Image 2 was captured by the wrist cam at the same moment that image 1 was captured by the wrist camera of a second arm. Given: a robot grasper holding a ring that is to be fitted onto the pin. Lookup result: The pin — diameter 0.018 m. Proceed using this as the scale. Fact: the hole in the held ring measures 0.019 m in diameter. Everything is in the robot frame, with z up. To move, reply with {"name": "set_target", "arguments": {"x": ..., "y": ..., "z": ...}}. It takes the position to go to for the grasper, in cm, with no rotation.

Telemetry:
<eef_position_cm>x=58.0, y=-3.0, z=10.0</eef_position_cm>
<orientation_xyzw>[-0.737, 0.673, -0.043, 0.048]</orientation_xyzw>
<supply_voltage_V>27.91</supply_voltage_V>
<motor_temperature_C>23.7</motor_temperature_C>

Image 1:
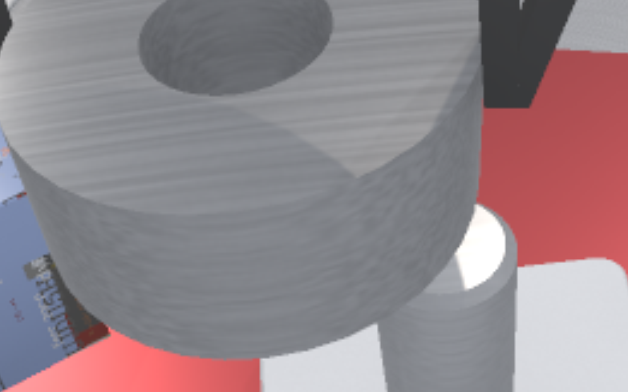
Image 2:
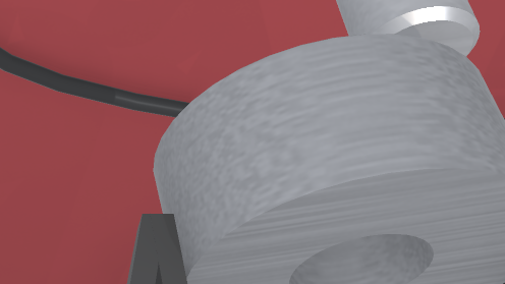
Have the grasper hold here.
{"name": "set_target", "arguments": {"x": 58.0, "y": -3.0, "z": 10.0}}
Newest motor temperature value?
23.7 C
